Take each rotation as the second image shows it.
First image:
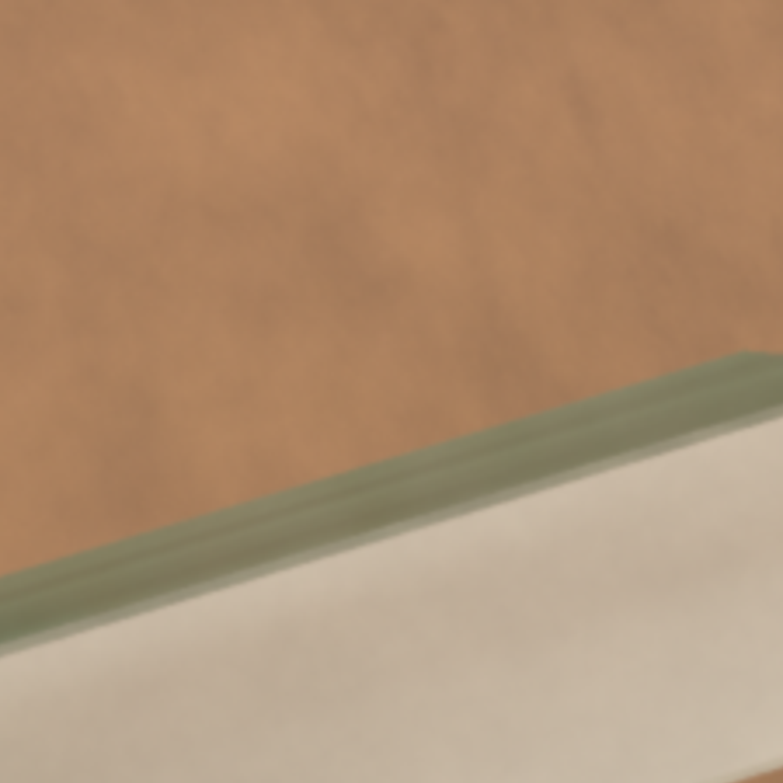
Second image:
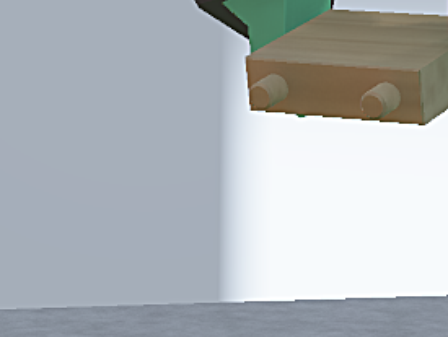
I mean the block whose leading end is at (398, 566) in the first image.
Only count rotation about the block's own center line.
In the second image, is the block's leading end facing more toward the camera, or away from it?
toward

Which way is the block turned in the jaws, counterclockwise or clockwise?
clockwise
